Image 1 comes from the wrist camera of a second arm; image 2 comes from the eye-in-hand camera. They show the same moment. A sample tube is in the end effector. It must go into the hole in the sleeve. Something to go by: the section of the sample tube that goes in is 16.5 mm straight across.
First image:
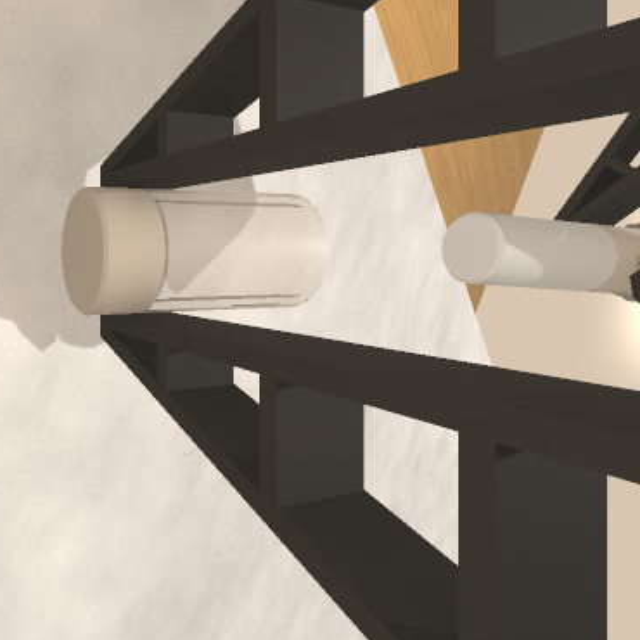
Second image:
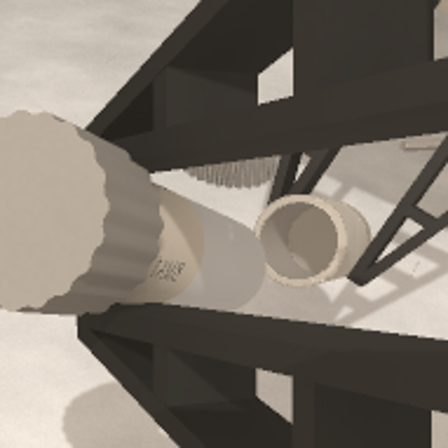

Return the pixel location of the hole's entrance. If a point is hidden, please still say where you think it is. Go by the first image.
[289, 250]

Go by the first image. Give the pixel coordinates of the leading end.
[468, 247]

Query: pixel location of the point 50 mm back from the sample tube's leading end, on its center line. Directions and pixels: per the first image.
[628, 261]

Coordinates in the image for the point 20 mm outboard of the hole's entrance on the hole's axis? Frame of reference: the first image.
[370, 250]

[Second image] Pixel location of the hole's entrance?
[297, 240]

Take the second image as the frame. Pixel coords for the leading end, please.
[220, 265]

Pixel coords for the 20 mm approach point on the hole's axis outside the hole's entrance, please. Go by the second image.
[277, 241]

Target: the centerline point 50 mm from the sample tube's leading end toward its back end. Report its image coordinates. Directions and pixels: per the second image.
[97, 232]

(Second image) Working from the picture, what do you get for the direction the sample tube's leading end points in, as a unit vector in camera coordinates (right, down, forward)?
[0.47, 0.08, 0.88]

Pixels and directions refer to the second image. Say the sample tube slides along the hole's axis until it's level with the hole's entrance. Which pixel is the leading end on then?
[288, 258]

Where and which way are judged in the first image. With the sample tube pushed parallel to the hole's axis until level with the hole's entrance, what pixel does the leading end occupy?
[274, 247]

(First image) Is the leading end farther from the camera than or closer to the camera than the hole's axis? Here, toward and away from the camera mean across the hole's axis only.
farther

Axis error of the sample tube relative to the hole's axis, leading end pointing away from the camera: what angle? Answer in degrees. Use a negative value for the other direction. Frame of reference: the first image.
5.2

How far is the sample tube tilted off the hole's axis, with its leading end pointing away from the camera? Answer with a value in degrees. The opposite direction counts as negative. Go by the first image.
5.2

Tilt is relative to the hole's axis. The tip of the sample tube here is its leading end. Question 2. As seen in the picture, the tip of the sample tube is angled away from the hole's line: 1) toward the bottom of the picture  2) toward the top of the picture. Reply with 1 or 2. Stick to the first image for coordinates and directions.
2

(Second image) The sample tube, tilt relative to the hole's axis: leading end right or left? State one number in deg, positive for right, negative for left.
0.5

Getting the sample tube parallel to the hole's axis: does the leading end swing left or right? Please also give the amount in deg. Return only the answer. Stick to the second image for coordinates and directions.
left, 0.5°

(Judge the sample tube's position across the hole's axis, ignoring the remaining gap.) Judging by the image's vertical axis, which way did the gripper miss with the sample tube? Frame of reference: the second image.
Down
